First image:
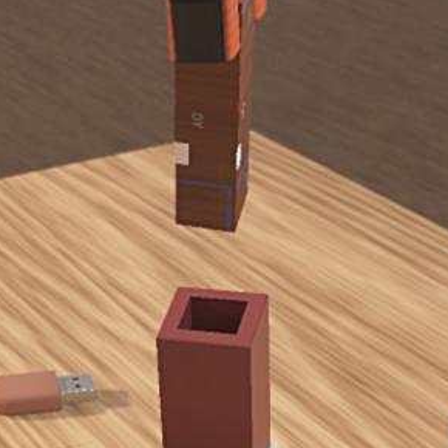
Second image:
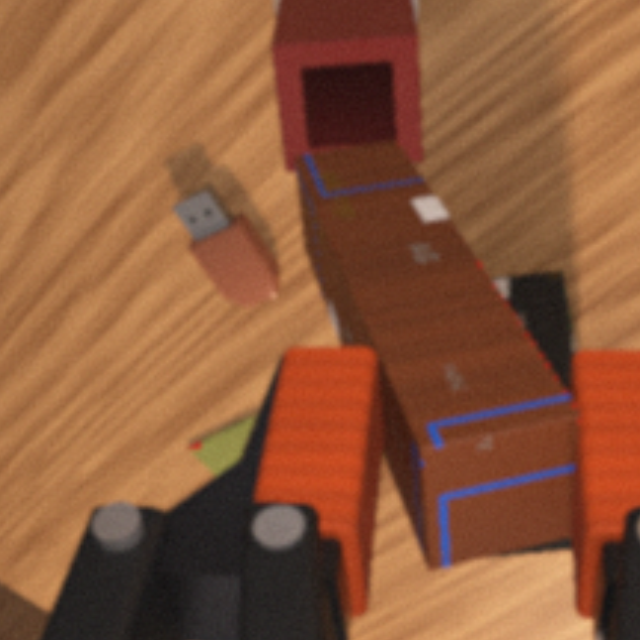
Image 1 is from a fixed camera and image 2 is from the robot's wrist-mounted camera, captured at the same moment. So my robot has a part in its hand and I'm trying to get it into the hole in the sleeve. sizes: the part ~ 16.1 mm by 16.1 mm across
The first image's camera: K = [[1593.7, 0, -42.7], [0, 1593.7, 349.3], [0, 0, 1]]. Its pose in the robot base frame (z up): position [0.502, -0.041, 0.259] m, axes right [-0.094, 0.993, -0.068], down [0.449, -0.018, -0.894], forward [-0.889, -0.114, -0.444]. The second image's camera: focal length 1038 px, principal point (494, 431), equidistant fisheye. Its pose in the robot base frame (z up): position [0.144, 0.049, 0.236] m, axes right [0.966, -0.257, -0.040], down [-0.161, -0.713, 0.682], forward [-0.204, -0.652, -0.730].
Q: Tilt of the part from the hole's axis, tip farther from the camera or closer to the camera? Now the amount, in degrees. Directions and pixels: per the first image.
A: 13° farther

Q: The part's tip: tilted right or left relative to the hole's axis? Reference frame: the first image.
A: left

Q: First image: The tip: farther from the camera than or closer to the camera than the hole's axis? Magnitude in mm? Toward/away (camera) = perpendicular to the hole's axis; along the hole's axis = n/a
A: 0.2 mm closer

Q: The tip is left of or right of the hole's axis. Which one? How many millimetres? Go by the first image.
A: 0.7 mm right

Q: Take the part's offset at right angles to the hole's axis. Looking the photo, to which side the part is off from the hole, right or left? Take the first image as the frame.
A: Right

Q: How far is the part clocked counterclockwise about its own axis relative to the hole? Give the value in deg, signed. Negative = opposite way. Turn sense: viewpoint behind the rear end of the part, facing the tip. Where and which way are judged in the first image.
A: -1

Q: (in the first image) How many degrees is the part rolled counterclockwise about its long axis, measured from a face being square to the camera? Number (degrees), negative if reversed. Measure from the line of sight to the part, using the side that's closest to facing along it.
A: -12
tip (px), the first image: (211, 208)
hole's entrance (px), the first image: (212, 315)
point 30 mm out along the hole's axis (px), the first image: (209, 223)
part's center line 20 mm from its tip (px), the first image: (212, 152)
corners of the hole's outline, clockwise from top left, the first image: (190, 296), (248, 301), (236, 334), (176, 329)
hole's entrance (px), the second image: (349, 105)
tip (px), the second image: (349, 194)
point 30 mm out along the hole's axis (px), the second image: (349, 184)
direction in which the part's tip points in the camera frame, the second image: [-0.32, -0.58, 0.75]
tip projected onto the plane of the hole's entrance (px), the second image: (349, 101)
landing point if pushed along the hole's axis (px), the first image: (215, 315)
